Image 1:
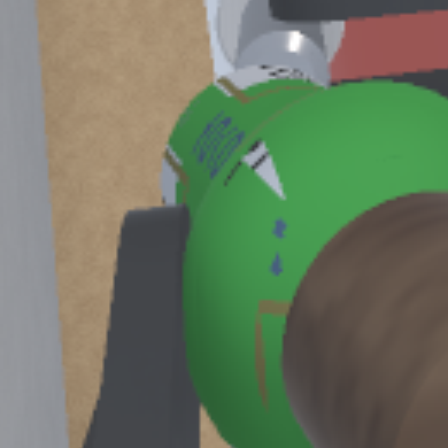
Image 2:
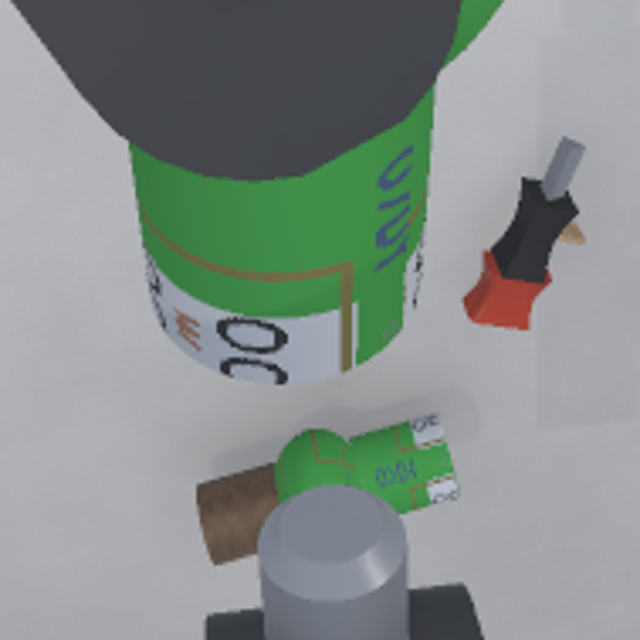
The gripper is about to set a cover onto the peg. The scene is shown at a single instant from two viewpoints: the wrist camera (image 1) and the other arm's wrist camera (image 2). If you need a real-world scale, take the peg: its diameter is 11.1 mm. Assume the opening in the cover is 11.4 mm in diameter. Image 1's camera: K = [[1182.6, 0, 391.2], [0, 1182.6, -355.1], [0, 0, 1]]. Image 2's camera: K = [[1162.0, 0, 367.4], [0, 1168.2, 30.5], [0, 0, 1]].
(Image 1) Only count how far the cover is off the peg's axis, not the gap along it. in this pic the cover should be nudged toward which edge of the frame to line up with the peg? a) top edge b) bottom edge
a
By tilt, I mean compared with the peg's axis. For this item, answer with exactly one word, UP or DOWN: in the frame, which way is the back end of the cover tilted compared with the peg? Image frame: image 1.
UP
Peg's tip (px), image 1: [281, 84]
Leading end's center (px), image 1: [258, 166]
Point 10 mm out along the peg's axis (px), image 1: [282, 109]
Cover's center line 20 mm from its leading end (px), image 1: [325, 235]
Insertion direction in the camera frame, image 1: [-0.10, 0.10, 0.99]
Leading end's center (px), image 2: [286, 271]
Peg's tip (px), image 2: [331, 522]
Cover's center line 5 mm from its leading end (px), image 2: [284, 221]
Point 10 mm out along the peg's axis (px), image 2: [326, 411]
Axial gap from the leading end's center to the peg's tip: 20.1 mm
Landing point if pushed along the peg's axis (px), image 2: [300, 501]
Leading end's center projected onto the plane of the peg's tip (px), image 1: [260, 106]
